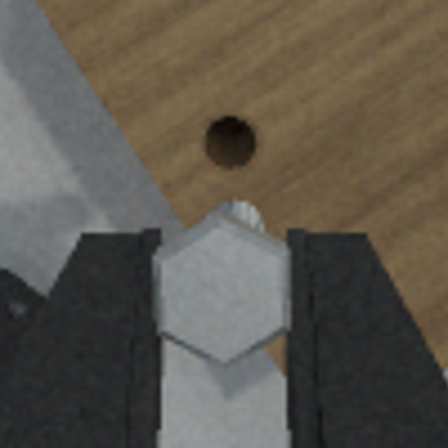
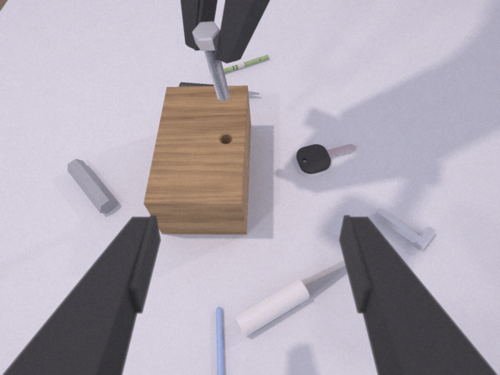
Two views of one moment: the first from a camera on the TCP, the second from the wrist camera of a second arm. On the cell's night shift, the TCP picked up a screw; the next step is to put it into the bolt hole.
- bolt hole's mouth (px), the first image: [230, 144]

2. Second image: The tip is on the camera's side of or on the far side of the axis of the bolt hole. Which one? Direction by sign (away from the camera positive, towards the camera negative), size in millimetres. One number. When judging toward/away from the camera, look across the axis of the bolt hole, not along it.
3.9

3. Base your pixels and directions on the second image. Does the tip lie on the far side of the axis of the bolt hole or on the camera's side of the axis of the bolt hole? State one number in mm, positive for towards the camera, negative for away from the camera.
-3.9
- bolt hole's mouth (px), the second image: [225, 138]

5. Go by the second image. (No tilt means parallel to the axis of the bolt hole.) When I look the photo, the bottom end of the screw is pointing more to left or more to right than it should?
right

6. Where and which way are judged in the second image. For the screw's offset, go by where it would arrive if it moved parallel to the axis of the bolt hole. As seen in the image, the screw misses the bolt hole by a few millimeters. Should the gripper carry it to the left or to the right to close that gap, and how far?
To the left, 3.2 mm
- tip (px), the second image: [223, 96]
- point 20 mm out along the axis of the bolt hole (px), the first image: [230, 168]
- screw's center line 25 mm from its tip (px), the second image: [216, 68]
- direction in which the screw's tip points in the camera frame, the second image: [0.11, 0.41, 0.91]
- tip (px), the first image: [233, 229]

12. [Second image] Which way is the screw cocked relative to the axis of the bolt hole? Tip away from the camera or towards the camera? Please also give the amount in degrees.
6° away

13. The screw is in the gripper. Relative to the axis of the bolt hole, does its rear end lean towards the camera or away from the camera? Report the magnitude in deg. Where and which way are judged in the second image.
6° towards
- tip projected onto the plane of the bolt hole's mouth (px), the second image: [229, 133]
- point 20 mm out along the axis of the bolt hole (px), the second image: [222, 119]
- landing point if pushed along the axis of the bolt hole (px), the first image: [232, 175]

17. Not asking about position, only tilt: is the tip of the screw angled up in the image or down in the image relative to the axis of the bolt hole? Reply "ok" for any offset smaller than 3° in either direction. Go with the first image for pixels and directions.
down

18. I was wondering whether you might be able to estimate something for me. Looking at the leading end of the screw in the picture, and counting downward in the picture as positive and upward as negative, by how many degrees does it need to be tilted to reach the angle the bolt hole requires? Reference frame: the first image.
-7°
